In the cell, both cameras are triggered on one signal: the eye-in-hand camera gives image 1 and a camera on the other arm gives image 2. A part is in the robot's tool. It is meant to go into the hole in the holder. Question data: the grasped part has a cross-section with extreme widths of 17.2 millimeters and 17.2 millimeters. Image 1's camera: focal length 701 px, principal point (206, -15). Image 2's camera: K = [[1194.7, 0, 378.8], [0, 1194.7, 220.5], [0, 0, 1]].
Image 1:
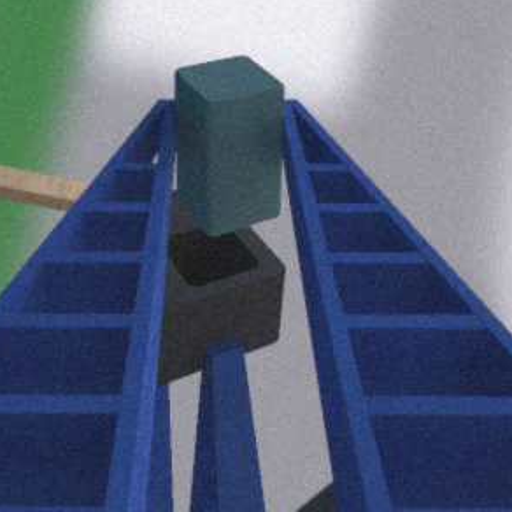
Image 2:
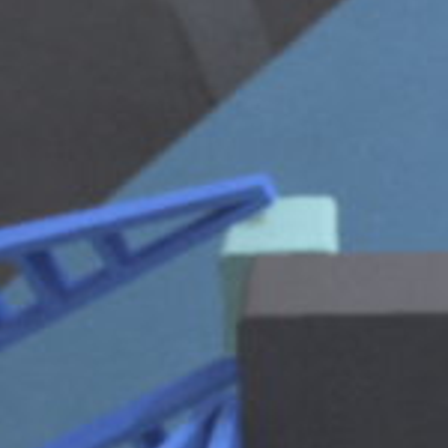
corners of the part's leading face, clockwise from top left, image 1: (176, 193), (243, 174), (281, 215), (209, 238)
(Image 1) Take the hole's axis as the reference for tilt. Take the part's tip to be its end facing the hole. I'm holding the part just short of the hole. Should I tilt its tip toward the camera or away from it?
Toward the camera.
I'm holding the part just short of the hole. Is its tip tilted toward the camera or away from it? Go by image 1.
Away from the camera.
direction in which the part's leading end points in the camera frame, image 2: [0.04, 0.27, -0.96]
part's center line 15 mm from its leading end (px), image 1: (227, 141)
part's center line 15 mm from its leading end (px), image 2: (283, 273)
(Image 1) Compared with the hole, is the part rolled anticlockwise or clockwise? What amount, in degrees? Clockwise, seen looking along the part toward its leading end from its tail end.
clockwise, 2 degrees
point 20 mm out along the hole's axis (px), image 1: (213, 176)
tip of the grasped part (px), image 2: (279, 305)
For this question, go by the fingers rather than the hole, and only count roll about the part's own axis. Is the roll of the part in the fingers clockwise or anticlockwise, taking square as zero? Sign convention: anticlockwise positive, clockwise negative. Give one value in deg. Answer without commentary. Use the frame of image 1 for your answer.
26
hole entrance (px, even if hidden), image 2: (345, 351)
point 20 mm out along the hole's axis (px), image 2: (343, 292)
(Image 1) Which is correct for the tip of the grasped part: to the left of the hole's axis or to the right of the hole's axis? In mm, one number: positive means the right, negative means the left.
3.5
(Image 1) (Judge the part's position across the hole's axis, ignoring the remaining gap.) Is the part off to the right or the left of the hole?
It's off to the right.
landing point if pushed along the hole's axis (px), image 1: (222, 280)
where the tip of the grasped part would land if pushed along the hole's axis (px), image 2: (274, 362)
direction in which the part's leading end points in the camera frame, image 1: [0.00, 0.95, 0.31]
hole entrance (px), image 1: (208, 252)
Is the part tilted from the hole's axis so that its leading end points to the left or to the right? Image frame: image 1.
right
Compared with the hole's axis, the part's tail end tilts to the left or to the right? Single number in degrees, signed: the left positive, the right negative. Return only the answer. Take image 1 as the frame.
3
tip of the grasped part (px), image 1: (227, 204)
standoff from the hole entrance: 19.0 mm
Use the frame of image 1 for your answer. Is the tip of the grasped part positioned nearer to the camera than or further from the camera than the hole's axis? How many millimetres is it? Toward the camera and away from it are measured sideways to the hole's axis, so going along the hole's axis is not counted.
nearer, 8.9 mm
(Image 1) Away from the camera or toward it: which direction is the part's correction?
Away from the camera.
